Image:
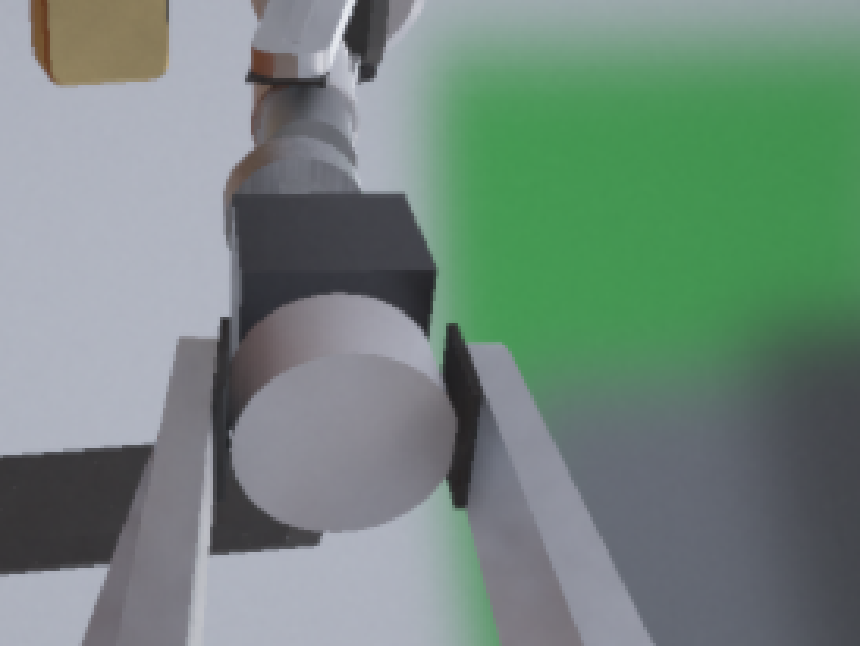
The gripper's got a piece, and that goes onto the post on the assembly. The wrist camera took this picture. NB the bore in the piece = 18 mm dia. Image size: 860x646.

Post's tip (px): (307, 167)
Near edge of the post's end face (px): (305, 120)
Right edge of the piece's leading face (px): (360, 194)
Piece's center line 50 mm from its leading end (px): (333, 395)
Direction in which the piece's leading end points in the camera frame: [-0.03, -0.54, 0.84]
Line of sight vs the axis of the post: 23.2°
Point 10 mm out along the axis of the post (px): (309, 191)
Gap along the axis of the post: 22 mm
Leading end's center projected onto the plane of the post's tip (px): (290, 144)
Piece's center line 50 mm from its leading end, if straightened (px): (297, 395)
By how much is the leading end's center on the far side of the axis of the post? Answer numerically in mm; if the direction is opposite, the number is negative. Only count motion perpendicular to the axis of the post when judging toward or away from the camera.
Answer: -4
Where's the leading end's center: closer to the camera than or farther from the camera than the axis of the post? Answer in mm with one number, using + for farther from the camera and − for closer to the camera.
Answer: -4
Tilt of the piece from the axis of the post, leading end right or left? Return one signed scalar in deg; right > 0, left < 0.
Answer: -4.5
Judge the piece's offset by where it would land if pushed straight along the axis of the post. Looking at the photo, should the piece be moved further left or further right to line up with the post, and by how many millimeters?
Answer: Further right, 3 mm
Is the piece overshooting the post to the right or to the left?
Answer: left
